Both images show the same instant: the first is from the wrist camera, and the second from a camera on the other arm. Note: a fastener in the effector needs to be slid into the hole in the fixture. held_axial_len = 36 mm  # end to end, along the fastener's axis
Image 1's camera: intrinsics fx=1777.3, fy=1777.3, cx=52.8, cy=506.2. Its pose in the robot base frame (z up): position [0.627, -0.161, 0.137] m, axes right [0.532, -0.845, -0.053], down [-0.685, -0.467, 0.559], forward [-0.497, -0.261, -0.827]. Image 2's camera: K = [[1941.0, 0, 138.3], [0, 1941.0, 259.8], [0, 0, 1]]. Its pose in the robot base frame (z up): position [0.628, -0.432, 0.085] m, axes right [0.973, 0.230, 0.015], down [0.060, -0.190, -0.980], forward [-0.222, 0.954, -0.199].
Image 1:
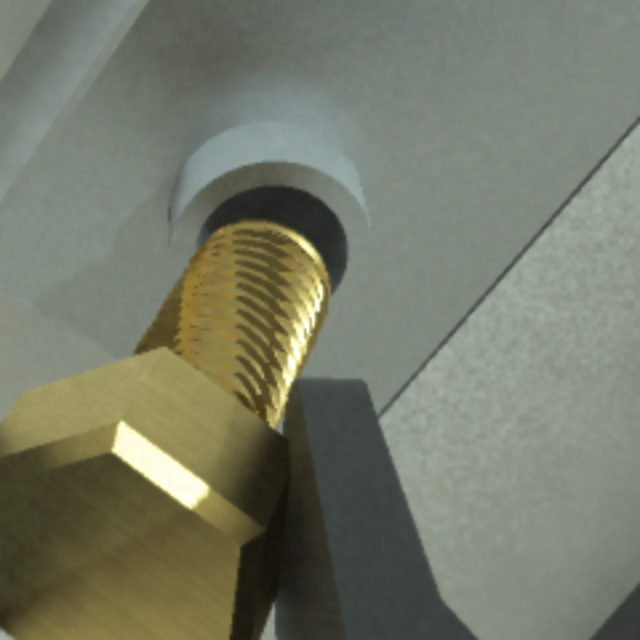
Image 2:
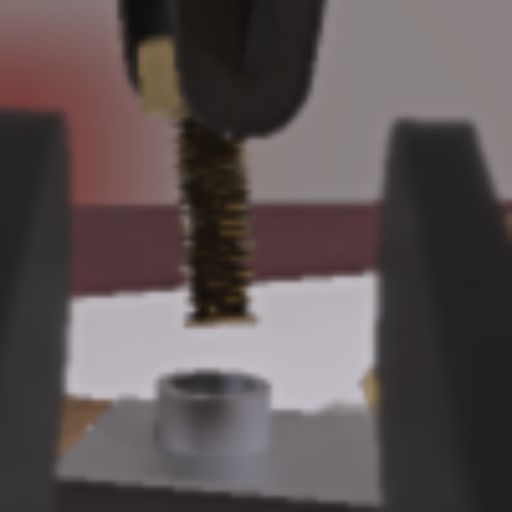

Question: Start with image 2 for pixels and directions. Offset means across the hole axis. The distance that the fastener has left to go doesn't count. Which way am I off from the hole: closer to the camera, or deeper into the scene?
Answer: Deeper into the scene.
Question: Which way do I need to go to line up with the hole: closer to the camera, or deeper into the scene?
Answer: Closer to the camera.
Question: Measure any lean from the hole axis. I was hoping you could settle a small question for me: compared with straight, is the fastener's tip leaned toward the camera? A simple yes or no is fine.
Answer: Yes
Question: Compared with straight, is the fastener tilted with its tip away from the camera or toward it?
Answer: It's tilted with its tip toward the camera.
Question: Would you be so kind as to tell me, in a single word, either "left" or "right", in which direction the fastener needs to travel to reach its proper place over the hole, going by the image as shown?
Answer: left
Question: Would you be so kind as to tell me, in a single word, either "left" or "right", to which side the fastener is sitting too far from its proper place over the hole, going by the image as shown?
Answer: right
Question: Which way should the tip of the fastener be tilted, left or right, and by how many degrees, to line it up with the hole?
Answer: Left, 5 degrees
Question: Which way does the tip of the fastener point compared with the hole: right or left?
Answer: Right
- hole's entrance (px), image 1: (270, 256)
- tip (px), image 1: (260, 285)
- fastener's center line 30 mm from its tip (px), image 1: (138, 516)
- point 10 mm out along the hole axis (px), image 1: (278, 322)
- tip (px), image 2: (221, 325)
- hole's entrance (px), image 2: (213, 384)
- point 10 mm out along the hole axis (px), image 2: (215, 306)
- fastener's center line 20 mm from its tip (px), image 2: (212, 167)
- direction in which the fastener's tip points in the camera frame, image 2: [0.05, 1.00, -0.06]
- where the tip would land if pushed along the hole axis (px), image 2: (220, 381)
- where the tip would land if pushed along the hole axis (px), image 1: (256, 238)
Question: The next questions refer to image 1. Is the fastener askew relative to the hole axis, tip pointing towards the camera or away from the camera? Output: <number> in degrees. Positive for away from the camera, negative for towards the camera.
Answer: 3
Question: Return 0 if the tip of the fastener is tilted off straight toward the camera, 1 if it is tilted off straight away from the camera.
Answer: 1
